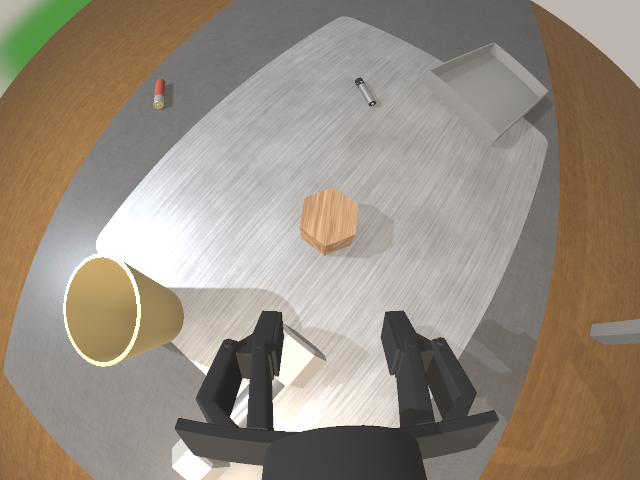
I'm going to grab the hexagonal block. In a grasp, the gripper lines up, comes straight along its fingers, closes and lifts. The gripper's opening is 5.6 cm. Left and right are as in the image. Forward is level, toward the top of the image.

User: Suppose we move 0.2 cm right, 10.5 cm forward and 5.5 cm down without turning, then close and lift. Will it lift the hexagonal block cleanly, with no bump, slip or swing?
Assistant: No.

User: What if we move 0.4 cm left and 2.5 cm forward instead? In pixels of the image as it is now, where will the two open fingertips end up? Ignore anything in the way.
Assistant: (276, 280) and (374, 281)

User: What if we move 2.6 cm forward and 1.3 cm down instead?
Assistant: (286, 282) and (376, 283)

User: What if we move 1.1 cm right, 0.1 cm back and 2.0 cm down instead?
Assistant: (303, 325) and (391, 324)

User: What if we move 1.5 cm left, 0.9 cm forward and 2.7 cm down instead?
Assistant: (265, 309) and (351, 310)

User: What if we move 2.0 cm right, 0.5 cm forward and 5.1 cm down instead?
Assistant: (318, 316) and (393, 315)

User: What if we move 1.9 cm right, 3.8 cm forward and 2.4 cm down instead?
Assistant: (316, 265) and (399, 266)

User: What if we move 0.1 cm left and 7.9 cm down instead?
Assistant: (292, 323) and (360, 323)

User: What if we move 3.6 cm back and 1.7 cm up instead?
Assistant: (279, 395) and (390, 393)
